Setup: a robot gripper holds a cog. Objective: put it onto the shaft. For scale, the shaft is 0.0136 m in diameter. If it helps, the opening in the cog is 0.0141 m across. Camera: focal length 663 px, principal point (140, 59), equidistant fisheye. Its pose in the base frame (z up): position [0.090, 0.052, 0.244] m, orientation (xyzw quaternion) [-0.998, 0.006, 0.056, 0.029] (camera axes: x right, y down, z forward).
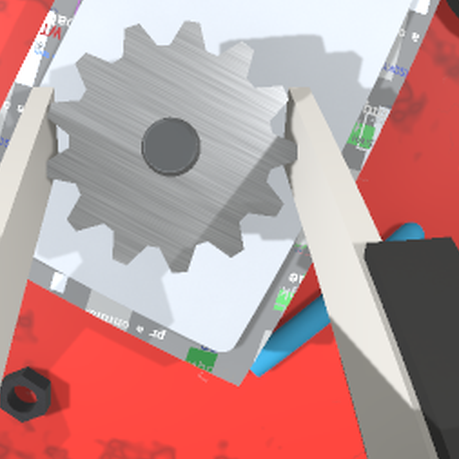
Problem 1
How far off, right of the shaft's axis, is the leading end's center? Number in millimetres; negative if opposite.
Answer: 0.9
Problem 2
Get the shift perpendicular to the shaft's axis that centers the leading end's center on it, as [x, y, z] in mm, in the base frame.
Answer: [-0.9, -1.0, 0.0]
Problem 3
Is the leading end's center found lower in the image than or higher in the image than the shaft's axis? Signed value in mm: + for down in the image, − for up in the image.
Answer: -1.0
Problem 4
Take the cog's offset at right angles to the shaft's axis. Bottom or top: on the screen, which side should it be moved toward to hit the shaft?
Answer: bottom
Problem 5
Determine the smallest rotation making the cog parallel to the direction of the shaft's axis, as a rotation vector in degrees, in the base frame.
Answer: [3, -5, 0]
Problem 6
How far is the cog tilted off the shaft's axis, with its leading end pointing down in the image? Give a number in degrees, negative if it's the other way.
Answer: 3
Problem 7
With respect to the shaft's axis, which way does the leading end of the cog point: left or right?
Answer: Left
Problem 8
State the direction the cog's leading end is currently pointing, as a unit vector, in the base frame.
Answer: [-0.08, -0.04, -1.00]
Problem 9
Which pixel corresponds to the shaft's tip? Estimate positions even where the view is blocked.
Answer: (169, 146)
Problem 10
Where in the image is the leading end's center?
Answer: (170, 145)
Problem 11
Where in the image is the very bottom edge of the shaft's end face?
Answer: (169, 171)
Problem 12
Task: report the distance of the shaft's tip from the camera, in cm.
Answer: 18.2 cm
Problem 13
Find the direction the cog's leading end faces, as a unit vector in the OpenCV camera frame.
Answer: [0.03, 0.10, 0.99]
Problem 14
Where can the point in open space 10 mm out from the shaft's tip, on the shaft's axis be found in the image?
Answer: (166, 149)
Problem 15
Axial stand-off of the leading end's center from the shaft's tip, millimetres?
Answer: Can't tell exactly when looking along the axis: probably 3 to 22 mm. A side view would settle it.
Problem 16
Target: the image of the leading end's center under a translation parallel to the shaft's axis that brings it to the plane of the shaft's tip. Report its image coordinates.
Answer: (172, 142)
